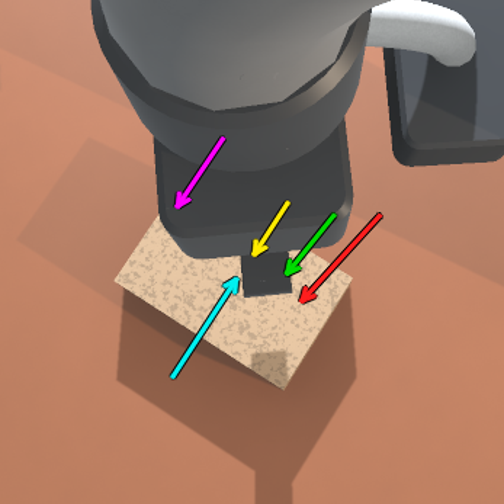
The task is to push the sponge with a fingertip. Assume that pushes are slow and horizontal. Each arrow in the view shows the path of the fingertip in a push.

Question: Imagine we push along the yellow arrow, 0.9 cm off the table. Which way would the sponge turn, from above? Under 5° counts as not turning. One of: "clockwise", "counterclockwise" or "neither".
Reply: neither
